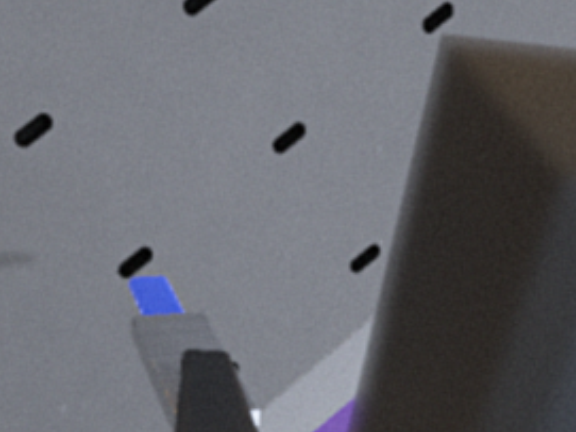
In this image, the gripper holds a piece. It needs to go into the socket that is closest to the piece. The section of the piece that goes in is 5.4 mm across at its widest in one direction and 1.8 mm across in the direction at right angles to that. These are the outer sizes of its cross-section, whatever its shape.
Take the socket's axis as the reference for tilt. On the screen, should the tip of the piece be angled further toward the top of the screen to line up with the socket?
No
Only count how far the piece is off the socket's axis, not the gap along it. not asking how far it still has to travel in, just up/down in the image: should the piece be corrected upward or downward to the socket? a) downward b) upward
b
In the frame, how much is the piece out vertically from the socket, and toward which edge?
0.8 mm, toward the bottom edge
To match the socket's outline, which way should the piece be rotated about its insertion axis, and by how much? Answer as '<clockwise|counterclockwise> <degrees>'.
counterclockwise 36
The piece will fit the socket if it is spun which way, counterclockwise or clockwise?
counterclockwise
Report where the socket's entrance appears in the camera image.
[135, 262]
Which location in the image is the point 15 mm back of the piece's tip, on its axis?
[177, 342]
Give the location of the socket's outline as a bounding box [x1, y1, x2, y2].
[117, 246, 153, 278]
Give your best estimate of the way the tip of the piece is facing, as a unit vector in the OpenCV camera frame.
[-0.33, -0.60, 0.73]
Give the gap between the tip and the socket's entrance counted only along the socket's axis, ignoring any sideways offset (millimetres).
11.7 mm
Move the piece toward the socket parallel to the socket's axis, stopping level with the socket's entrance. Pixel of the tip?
[128, 268]
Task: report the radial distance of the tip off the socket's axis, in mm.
1.4 mm
